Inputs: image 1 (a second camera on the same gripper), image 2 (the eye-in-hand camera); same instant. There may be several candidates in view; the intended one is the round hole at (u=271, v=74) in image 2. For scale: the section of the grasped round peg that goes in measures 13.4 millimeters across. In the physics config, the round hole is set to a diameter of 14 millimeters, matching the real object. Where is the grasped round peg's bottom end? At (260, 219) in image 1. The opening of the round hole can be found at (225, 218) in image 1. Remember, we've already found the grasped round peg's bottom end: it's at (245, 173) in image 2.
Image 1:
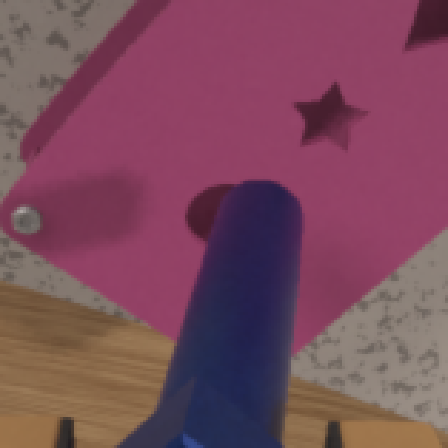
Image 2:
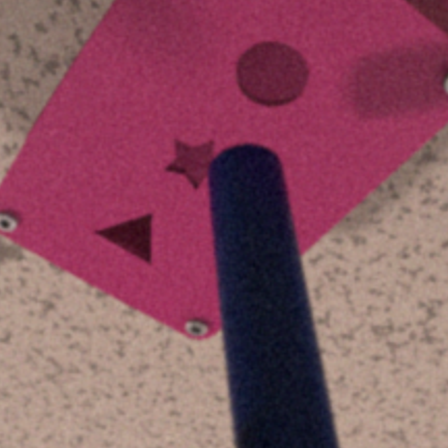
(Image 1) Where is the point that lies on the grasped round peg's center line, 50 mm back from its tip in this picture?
(224, 395)
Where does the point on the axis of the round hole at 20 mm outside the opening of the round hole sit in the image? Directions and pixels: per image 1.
(232, 277)
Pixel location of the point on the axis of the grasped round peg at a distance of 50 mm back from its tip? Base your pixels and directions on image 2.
(283, 426)
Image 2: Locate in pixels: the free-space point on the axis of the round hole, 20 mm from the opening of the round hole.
(265, 131)
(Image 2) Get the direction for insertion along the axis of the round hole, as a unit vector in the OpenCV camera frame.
[0.02, -0.66, 0.75]
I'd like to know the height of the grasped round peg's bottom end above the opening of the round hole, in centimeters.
1.8 cm
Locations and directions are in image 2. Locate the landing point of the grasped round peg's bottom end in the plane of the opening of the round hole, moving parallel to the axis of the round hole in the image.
(253, 119)
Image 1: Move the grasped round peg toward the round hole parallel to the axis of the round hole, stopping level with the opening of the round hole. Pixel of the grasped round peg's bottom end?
(251, 169)
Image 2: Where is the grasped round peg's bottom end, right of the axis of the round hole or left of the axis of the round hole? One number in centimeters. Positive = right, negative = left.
-0.2
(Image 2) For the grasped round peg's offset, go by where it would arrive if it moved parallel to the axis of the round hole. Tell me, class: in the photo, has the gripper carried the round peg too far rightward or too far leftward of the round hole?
It has carried it too far leftward.
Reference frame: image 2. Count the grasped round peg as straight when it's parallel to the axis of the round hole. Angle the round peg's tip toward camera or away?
away
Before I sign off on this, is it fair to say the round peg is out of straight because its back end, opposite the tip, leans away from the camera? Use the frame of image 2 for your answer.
Yes
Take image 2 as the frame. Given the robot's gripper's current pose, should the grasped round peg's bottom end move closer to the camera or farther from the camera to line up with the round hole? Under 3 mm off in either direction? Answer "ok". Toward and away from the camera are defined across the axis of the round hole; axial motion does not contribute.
closer
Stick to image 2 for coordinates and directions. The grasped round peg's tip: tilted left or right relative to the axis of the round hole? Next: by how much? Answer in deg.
left, 11°
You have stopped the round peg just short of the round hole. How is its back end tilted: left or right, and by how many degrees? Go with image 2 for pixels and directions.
Right, 11°
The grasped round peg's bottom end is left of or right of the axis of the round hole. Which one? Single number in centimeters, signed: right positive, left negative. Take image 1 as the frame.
0.6
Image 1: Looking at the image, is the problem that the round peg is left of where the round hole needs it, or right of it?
It's right of it.
